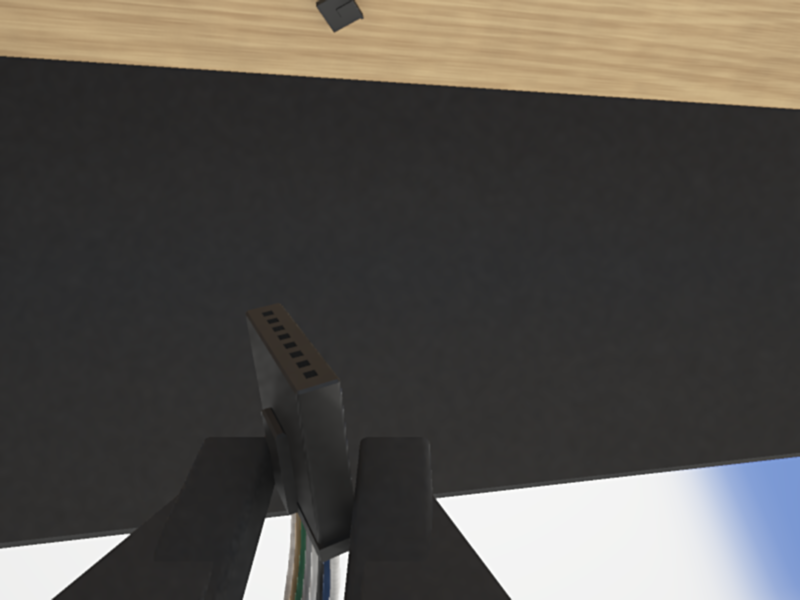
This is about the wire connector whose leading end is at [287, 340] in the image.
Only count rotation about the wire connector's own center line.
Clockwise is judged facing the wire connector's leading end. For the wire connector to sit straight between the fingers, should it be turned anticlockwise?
No
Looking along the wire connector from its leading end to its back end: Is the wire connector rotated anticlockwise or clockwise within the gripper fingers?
Anticlockwise
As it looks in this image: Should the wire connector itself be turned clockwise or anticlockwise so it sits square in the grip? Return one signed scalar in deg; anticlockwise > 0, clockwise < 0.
-27
